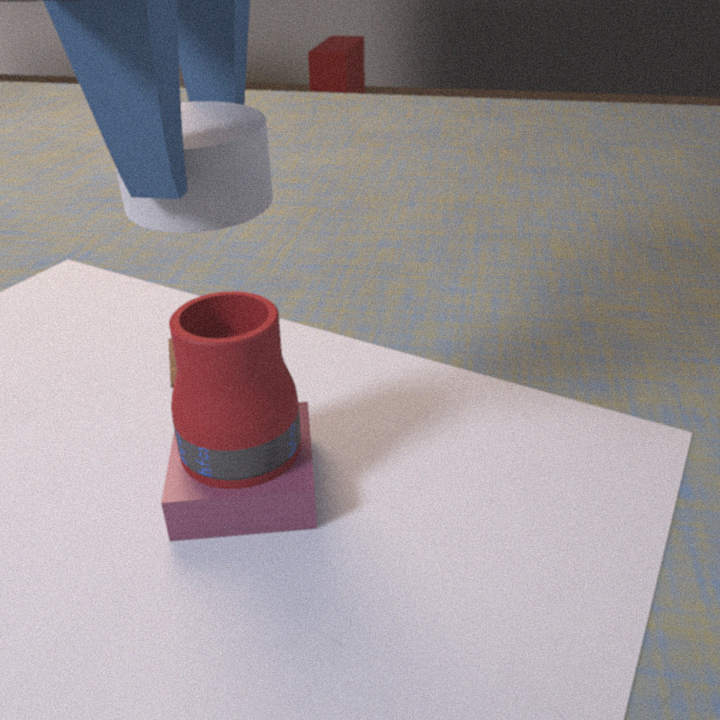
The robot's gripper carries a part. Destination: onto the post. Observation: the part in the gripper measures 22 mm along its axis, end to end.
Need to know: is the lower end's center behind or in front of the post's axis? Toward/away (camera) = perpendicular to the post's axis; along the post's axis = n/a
In front
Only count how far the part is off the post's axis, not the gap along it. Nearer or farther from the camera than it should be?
nearer
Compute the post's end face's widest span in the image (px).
106
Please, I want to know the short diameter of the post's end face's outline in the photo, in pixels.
50
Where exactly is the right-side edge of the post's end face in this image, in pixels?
(276, 309)
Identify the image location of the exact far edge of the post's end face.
(220, 291)
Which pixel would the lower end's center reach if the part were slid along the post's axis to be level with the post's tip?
(217, 326)
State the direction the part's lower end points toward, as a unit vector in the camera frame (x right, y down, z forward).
[0.01, 0.82, 0.58]
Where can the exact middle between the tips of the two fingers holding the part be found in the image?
(193, 167)
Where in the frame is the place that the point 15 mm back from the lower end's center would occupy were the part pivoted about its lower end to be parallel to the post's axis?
(193, 148)
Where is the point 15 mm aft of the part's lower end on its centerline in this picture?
(192, 149)
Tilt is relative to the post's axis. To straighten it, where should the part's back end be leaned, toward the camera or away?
It should be leaned away from the camera.
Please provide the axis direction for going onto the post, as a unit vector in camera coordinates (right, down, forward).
[0.01, 0.84, 0.54]
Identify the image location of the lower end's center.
(200, 202)
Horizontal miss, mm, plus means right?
-3 mm
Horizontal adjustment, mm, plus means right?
3 mm
